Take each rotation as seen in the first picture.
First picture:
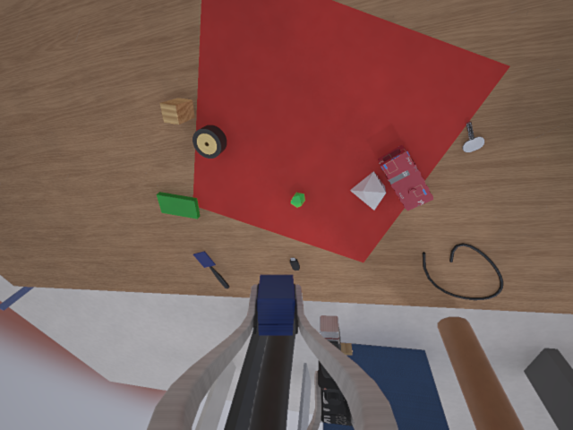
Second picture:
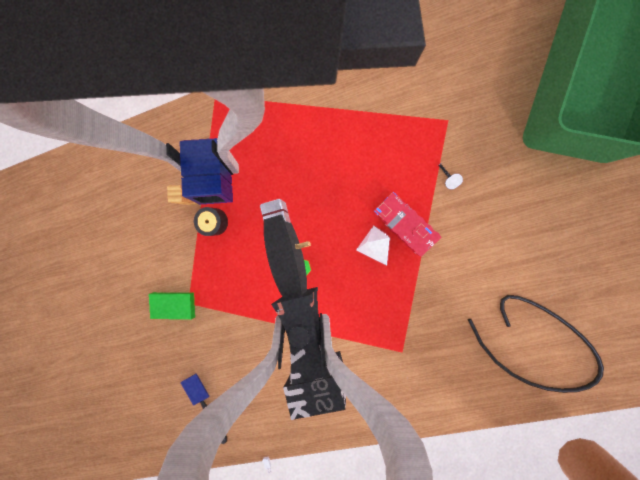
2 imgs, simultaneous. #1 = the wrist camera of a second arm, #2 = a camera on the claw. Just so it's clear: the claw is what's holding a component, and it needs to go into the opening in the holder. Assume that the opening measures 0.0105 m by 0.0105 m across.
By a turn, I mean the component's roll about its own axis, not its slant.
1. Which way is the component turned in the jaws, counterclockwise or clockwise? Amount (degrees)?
11.5° clockwise
